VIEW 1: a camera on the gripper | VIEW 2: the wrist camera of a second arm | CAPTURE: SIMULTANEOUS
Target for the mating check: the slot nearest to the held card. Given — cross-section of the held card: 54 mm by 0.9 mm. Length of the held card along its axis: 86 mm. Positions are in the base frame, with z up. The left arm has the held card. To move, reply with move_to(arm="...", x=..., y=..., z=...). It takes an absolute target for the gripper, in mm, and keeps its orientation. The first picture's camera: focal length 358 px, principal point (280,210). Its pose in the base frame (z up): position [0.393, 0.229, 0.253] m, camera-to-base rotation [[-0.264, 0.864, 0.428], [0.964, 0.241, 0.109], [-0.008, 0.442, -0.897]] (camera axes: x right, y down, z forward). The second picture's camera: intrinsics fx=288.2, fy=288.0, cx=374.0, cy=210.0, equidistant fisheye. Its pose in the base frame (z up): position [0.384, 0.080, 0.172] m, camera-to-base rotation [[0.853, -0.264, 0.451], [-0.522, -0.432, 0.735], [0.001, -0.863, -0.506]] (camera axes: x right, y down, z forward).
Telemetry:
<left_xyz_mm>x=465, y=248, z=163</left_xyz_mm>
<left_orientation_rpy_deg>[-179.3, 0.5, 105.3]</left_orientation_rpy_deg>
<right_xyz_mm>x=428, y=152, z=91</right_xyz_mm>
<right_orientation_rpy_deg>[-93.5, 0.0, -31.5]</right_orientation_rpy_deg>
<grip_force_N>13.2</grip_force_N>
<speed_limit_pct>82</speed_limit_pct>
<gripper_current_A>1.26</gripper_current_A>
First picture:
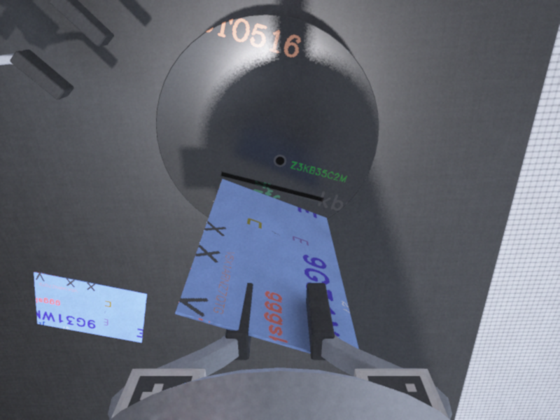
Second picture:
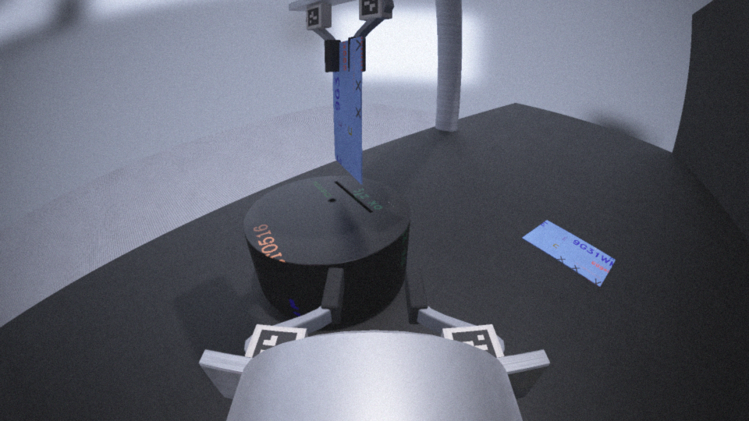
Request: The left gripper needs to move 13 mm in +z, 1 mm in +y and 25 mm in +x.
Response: move_to(arm="left", x=490, y=249, z=176)
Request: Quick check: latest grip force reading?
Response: 13.2 N
